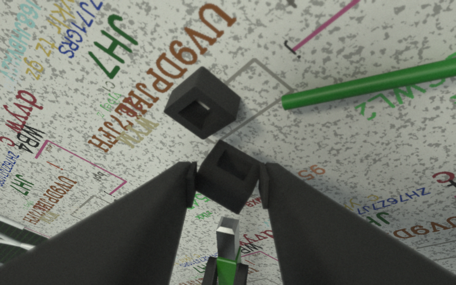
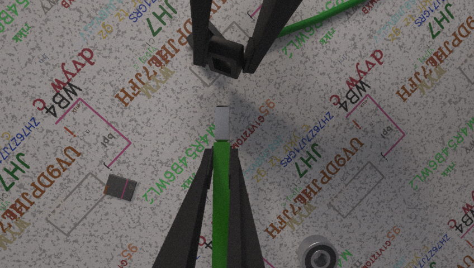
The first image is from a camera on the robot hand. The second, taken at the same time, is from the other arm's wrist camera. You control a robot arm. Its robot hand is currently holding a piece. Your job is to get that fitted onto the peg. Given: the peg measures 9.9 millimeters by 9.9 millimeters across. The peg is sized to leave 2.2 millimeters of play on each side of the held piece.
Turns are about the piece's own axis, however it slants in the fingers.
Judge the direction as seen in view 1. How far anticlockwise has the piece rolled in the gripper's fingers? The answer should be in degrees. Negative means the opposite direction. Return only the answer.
-19
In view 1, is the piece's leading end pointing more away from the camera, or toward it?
away
